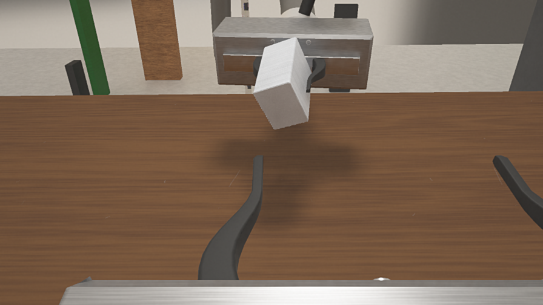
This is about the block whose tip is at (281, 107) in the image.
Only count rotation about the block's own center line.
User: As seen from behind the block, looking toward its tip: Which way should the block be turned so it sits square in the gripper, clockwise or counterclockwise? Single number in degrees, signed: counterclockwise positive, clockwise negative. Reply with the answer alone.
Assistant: 22
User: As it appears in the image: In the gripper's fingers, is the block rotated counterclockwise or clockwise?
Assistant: counterclockwise
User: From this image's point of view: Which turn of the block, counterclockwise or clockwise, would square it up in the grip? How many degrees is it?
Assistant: 22° clockwise
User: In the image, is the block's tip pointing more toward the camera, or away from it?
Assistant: toward
